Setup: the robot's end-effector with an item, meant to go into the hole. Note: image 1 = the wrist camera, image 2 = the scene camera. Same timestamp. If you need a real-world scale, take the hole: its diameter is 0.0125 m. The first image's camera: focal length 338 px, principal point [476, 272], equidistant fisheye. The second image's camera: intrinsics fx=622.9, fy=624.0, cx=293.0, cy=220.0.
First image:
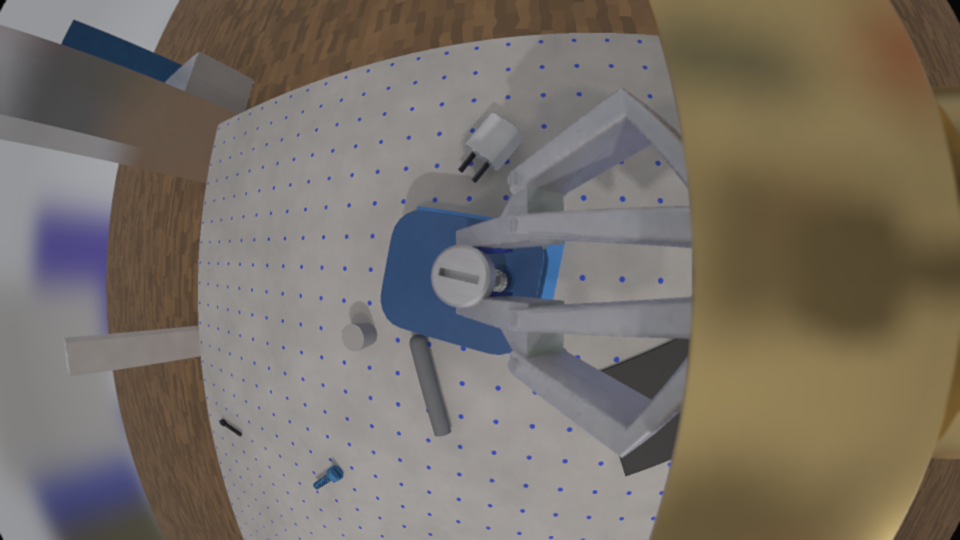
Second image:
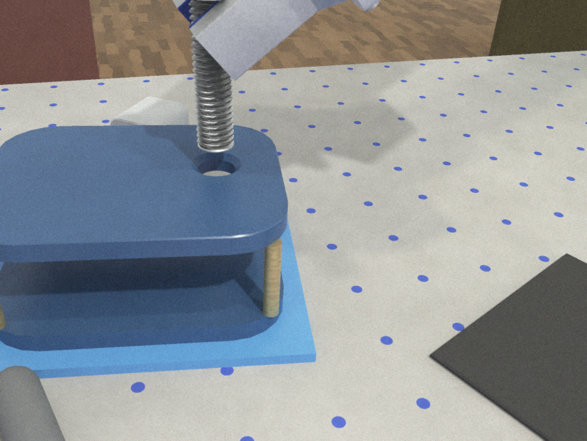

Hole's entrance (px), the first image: [500, 279]
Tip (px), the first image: [496, 281]
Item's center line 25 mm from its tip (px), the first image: [483, 279]
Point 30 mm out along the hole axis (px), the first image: [485, 279]
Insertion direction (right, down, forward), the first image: [0.28, 0.02, 0.96]
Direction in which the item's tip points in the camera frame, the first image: [0.29, 0.06, 0.95]
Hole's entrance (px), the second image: [216, 163]
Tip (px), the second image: [215, 145]
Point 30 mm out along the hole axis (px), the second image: [214, 76]
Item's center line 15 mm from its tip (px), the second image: [213, 101]
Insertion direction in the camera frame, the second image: [-0.05, 0.83, 0.56]
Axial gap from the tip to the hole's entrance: 7.1 mm
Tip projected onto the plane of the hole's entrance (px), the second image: [216, 165]
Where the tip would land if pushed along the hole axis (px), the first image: [499, 281]
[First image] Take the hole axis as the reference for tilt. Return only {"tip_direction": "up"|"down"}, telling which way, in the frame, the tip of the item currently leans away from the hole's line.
{"tip_direction": "down"}
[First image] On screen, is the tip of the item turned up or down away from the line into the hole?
down
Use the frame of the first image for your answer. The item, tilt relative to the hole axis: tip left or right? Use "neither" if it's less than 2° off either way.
neither
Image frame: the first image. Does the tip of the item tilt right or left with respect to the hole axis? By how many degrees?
1° right
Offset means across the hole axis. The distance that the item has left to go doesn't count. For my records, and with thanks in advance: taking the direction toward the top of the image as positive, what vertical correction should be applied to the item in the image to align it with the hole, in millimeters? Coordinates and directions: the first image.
+1.0 mm
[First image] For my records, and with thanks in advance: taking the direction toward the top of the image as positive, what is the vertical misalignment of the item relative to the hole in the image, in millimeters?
-1.0 mm
